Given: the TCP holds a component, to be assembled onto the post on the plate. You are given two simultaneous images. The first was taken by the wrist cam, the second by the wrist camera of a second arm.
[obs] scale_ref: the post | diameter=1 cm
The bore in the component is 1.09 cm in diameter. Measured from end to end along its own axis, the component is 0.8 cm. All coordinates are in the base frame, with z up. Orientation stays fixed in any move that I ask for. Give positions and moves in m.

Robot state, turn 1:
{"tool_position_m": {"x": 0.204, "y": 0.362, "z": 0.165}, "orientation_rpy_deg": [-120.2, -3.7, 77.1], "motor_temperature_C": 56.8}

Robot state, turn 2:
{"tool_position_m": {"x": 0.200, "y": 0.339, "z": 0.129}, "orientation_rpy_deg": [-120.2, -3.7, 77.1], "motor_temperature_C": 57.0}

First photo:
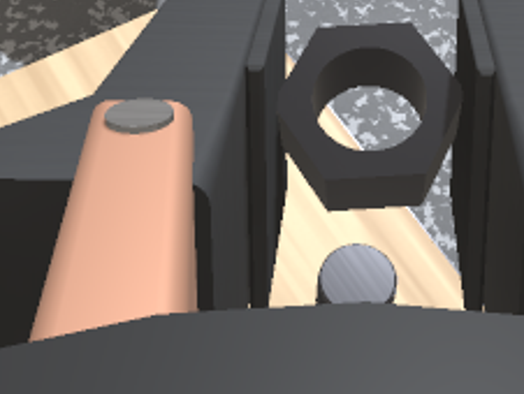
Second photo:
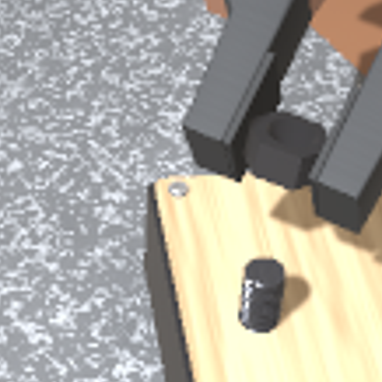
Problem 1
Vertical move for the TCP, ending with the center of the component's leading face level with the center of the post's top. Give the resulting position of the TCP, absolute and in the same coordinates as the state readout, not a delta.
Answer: {"x": 0.200, "y": 0.339, "z": 0.098}
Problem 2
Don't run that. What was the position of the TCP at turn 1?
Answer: {"x": 0.204, "y": 0.362, "z": 0.165}
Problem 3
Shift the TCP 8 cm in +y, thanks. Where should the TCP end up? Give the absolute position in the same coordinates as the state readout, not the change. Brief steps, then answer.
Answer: Now at {"x": 0.200, "y": 0.339, "z": 0.129}
Move by {"x": 0.000, "y": 0.080, "z": 0.000}
x: 0.200 + 0.000 = 0.200
y: 0.339 + 0.080 = 0.419
z: 0.129 + 0.000 = 0.129
Final answer: {"x": 0.200, "y": 0.419, "z": 0.129}
